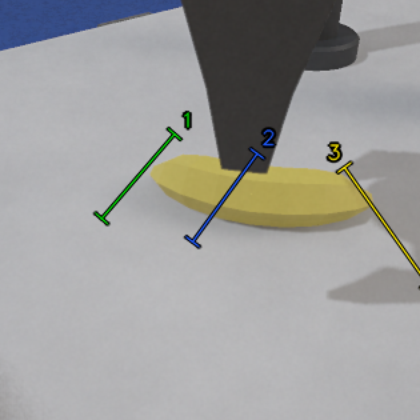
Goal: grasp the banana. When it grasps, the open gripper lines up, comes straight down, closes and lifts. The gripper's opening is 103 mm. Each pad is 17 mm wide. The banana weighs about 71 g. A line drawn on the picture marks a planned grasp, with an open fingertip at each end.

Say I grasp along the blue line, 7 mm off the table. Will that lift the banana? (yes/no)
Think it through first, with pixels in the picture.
Open fingertips: [192, 241] and [257, 153]
Way in: clear.
The fingers overlap it by 22 mm from their tips.
Width at the pads: 34 mm
Once gripped, the pads press on it head-on.
Weight: about 71 g
Center of mass: [254, 191], 18 mm horizontally from the middle of where it's gripped
The pads can hold that.
Answer: yes
